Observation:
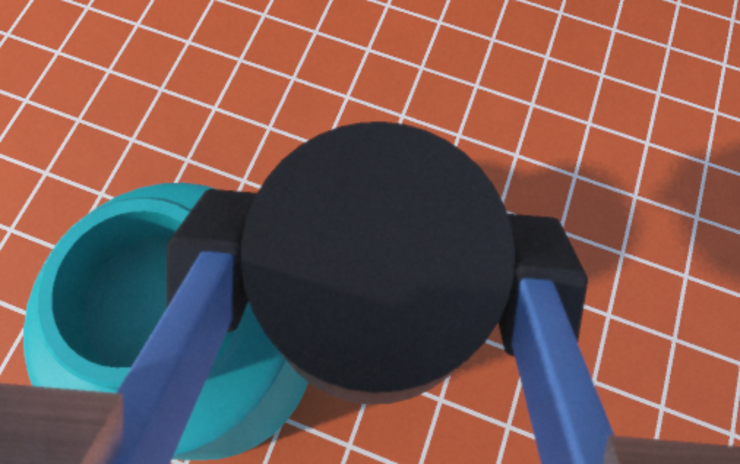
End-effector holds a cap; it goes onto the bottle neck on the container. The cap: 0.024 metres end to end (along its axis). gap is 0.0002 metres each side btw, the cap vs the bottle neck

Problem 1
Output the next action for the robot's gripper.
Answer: Move the cap 39.0 mm left. Then guide it straight on.
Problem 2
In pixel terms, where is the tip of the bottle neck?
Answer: [131, 285]
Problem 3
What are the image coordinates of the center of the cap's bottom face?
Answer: [375, 284]
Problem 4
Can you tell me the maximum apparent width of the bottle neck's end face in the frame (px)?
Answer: 197 px
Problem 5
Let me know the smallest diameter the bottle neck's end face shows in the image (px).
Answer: 170 px
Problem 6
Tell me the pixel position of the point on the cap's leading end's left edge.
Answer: [263, 283]
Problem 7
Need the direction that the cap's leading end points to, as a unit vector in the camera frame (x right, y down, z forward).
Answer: [-0.03, 0.43, 0.90]
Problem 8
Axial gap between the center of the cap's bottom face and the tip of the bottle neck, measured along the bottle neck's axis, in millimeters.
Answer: 2.2 mm
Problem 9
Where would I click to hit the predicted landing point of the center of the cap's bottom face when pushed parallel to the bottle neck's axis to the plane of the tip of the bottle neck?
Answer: [374, 287]
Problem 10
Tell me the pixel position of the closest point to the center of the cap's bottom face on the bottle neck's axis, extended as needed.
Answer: [127, 282]
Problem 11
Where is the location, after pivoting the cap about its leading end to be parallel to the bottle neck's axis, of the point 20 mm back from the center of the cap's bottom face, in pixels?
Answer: [377, 252]
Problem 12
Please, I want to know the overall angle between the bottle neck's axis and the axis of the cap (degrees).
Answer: 1°
